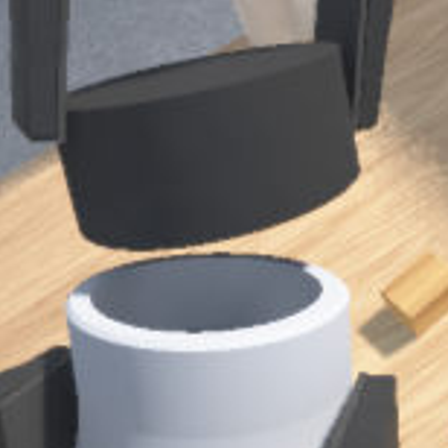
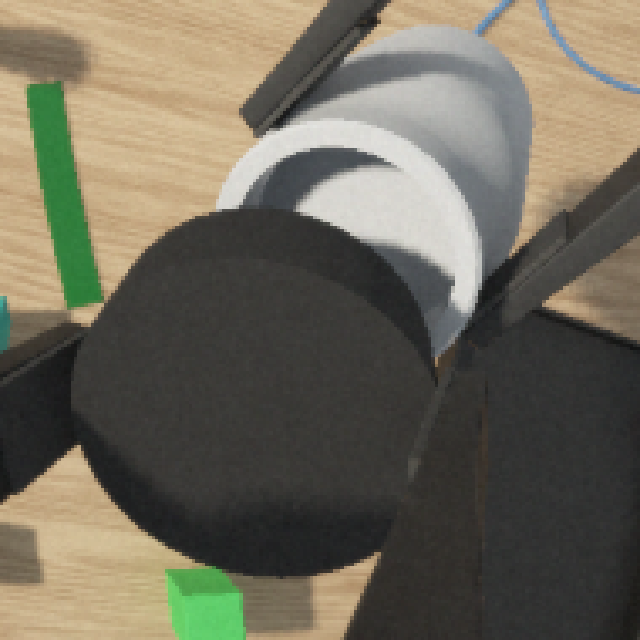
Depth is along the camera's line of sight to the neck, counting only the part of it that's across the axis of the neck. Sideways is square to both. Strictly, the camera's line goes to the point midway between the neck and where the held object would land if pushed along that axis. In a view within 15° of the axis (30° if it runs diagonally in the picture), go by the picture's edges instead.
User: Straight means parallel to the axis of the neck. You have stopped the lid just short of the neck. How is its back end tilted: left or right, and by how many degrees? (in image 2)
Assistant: Right, 11°

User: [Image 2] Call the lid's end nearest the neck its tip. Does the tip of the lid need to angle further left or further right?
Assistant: Further right

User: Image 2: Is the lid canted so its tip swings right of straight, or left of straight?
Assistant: Left

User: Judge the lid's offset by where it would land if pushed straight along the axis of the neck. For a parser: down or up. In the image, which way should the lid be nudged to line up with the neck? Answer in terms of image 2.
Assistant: up

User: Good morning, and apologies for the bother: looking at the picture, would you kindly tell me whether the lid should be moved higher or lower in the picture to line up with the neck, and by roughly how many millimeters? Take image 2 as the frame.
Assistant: Higher, by 14 mm

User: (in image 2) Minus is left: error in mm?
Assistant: -10 mm

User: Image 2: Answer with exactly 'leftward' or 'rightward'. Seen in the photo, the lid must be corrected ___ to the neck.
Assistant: rightward

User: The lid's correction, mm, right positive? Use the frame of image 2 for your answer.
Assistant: 10 mm
